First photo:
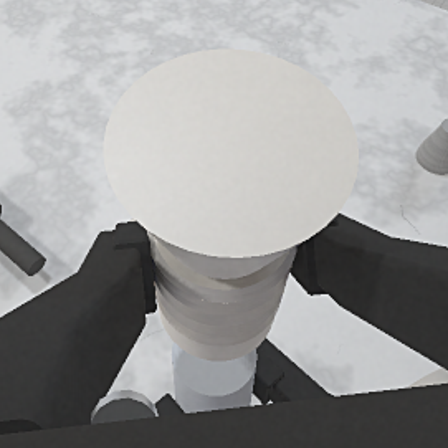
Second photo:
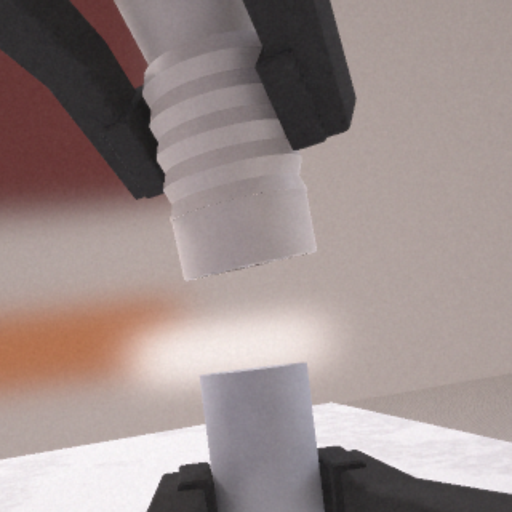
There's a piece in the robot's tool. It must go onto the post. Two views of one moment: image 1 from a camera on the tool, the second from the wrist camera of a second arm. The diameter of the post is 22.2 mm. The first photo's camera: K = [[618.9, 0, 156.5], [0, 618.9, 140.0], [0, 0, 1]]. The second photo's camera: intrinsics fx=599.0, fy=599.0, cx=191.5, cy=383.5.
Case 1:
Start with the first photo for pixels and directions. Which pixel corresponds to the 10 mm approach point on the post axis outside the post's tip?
x=214, y=335

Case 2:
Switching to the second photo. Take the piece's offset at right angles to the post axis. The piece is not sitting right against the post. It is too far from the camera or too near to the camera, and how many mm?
Too far from the camera, by 2.2 mm.

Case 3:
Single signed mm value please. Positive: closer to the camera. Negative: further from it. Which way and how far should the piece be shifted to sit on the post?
2.2

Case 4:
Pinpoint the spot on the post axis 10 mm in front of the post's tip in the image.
x=246, y=320

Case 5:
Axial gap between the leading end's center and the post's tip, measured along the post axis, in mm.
21.2 mm

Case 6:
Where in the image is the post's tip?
x=252, y=368

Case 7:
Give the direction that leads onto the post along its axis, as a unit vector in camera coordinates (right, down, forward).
[0.12, 0.99, 0.04]

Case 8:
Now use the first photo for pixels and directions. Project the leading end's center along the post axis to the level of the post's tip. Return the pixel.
x=215, y=343

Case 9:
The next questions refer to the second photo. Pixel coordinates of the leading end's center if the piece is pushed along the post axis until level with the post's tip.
x=262, y=367

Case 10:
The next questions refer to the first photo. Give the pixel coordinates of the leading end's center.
x=216, y=302

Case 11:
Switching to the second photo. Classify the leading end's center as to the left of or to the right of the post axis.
right

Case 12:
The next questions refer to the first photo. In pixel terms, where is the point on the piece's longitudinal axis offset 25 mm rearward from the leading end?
x=219, y=258

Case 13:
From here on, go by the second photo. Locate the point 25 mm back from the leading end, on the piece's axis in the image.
x=225, y=143

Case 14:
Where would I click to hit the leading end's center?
x=250, y=266

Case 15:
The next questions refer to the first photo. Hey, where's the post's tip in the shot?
x=213, y=353

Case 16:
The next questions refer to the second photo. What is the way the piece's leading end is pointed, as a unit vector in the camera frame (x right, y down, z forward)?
[0.21, 0.96, 0.16]

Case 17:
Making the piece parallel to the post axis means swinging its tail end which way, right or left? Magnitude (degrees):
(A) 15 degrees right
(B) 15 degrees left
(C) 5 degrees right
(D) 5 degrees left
C

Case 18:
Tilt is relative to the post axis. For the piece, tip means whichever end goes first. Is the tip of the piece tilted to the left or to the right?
The tip is tilted to the right.

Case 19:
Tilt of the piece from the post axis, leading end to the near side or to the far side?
far side

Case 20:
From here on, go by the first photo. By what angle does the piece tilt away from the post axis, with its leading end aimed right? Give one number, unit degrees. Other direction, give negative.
-1
